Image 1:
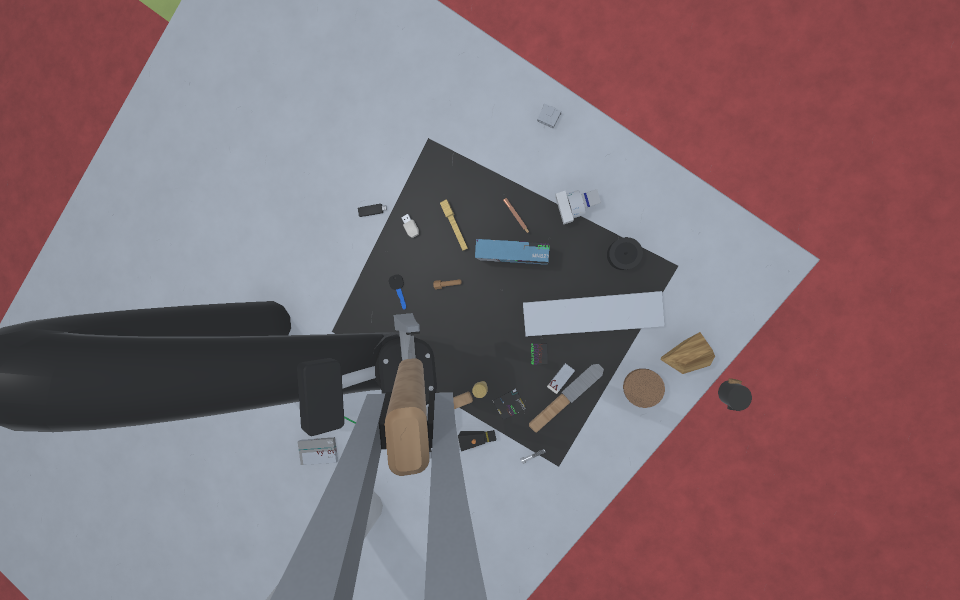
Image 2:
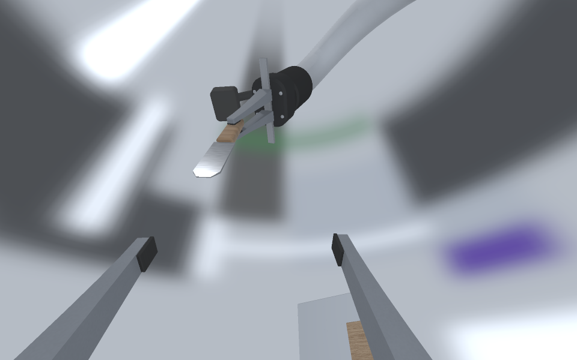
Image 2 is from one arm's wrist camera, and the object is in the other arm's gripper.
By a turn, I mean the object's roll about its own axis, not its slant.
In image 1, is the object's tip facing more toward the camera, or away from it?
away
